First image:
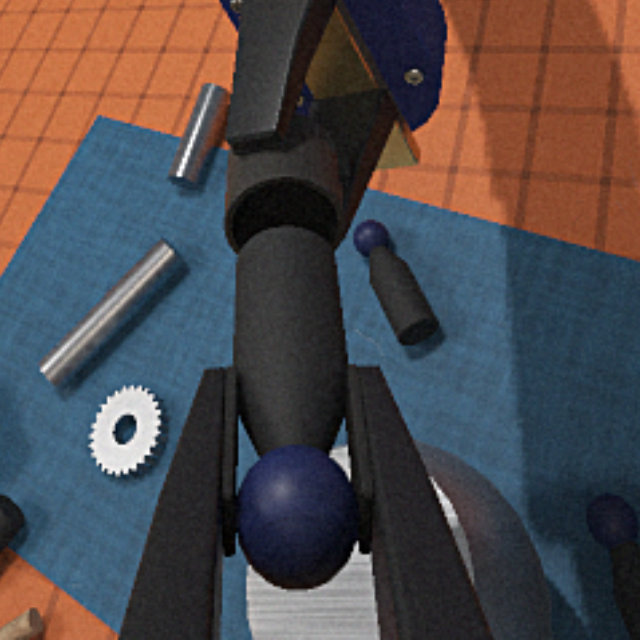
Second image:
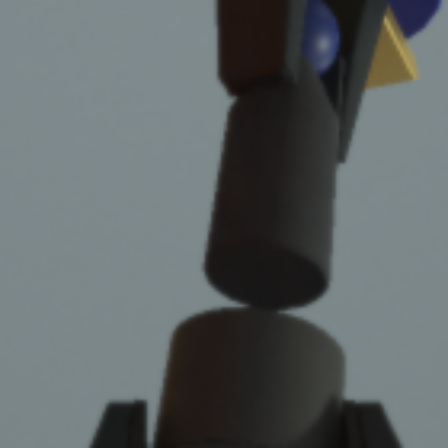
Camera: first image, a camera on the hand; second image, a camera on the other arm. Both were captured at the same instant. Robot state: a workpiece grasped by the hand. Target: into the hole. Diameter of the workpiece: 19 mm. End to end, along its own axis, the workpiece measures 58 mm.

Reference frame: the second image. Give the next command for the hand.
It's lined up and straight, so guide it straight in.
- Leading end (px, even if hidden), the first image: [286, 265]
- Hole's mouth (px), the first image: [285, 226]
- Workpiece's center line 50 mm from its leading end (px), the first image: [297, 520]
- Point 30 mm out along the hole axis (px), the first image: [290, 341]
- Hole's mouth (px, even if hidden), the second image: [257, 351]
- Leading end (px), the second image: [266, 278]
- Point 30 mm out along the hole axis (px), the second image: [277, 175]
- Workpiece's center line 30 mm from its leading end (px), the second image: [283, 120]
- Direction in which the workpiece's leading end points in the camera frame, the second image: [-0.13, 0.67, -0.73]
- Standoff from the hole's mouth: 11 mm
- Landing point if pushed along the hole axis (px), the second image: [258, 351]
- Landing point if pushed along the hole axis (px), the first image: [284, 226]
